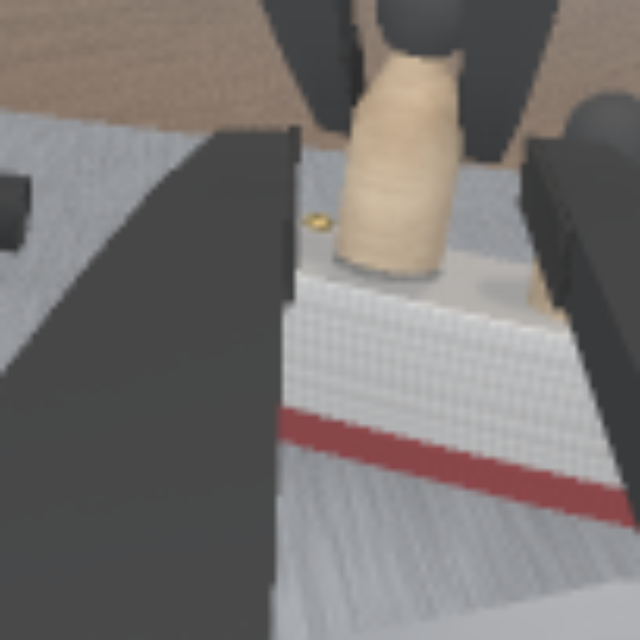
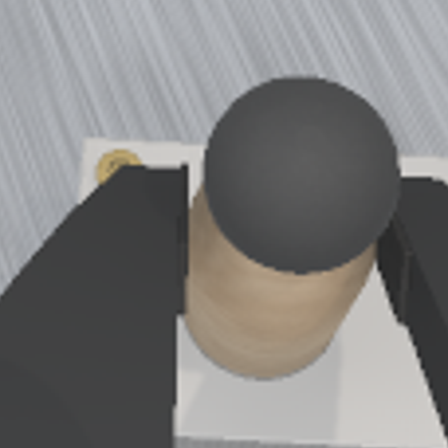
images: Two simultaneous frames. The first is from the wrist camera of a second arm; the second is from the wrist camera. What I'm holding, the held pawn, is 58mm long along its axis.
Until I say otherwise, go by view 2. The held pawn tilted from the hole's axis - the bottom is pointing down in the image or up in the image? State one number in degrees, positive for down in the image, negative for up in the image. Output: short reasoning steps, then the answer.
Bottom at (261, 295)
50 mm back along its center line: (302, 167)
If it were straight, that would be at (302, 166)
The difference has a component of 1.0 px down in the image
At about 10.03 px/mm, that's 1.0 / 10.03 = 0.1 mm
Its back end leans asin(0.1 / 50) = 0° that way
Answer: 0

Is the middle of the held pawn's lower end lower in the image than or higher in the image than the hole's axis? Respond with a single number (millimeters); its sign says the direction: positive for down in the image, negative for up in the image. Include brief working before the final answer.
Bottom at (261, 295), hole at (260, 298)
Gap along the axis ≈ 1.7 mm
Pushed straight in, it lands at (260, 298)
Its miss has a component of 0.0 px down in the image
Scale that way ≈ 7.56 px/mm
Offset = 0.0 / 7.56 = 0.0 mm
Answer: 0.0
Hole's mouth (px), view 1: (386, 265)
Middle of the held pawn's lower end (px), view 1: (388, 257)
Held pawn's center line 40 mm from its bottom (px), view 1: (419, 54)
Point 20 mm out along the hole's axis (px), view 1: (402, 165)
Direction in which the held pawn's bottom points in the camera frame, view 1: [-0.13, 0.98, 0.11]
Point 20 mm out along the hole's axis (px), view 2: (273, 257)
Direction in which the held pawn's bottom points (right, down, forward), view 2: [-0.01, 0.43, 0.90]
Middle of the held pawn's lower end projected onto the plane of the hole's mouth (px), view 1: (386, 265)

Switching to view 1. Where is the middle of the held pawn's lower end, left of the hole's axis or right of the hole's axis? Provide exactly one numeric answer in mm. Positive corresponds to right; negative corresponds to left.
0.0
